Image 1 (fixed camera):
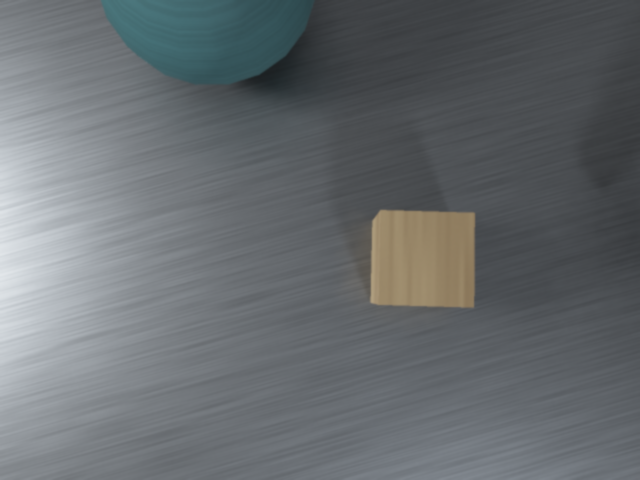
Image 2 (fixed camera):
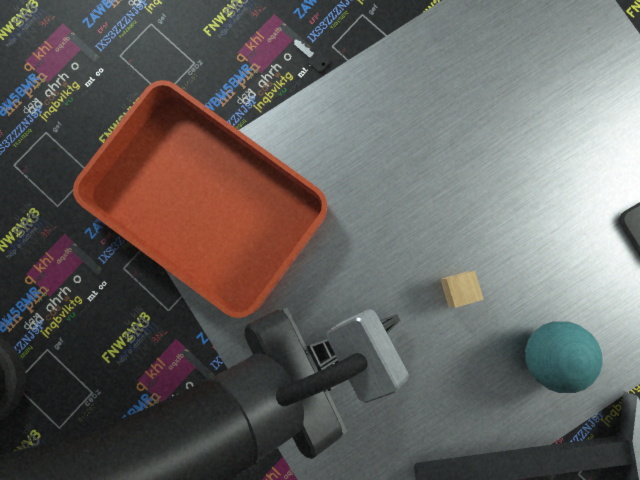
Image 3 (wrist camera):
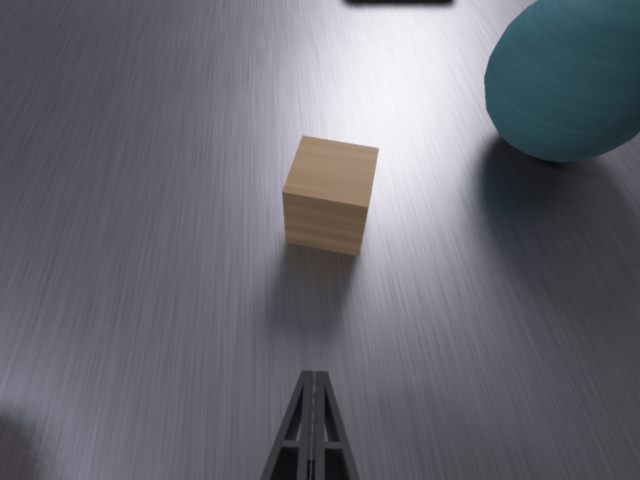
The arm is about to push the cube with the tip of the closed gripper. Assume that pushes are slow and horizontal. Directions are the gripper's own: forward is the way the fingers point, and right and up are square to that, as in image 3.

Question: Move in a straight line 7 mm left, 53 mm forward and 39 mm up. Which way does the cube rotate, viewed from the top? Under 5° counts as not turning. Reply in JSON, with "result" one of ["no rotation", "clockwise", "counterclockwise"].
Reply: {"result": "clockwise"}
